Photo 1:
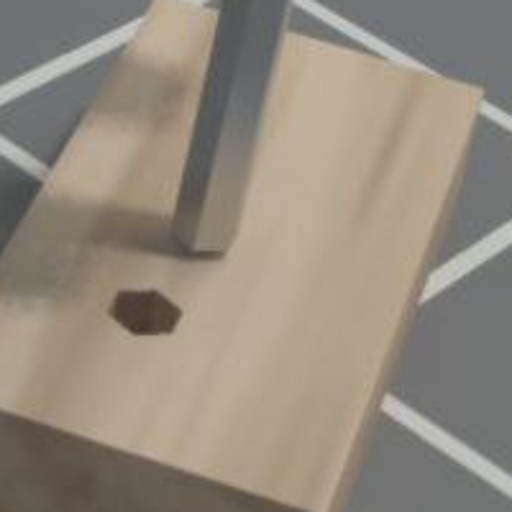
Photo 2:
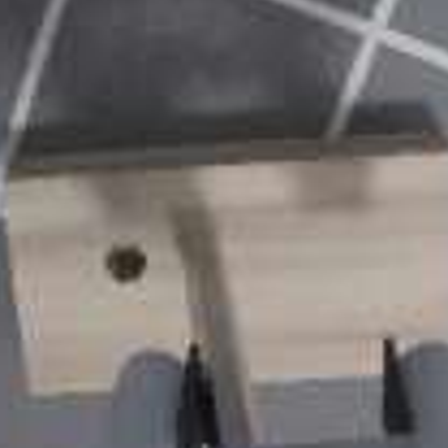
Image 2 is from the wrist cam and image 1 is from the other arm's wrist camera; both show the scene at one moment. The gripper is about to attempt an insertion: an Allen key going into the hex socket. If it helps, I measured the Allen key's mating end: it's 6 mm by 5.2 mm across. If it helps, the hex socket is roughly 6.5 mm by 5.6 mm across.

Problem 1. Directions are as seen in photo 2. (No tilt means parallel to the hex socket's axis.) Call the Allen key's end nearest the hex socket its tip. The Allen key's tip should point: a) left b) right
b
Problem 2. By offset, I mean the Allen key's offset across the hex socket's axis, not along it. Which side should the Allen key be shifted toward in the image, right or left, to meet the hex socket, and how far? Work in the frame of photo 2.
Left, 11.2 mm
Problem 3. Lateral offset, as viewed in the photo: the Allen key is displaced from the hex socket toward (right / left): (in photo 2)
Right
